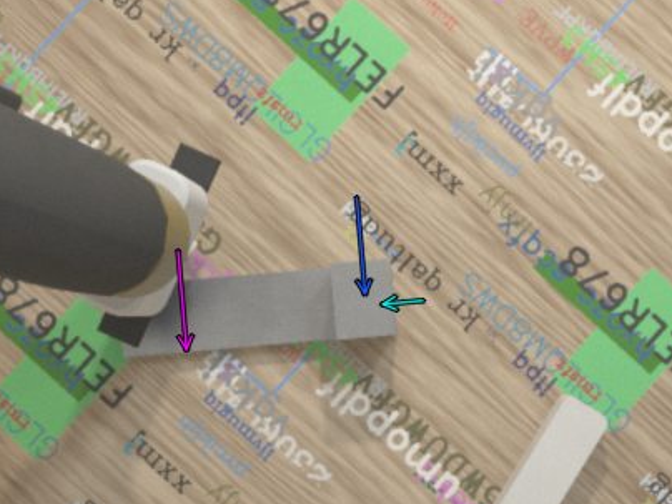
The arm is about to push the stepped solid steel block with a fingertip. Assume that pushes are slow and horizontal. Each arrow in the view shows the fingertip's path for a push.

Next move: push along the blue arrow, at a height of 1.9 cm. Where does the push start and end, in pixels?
From [356, 197] to [365, 293]

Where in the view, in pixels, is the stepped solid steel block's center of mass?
[302, 305]

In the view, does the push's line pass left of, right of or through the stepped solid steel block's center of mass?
Right of it

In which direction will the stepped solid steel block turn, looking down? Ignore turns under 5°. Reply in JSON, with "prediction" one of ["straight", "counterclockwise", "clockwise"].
{"prediction": "clockwise"}
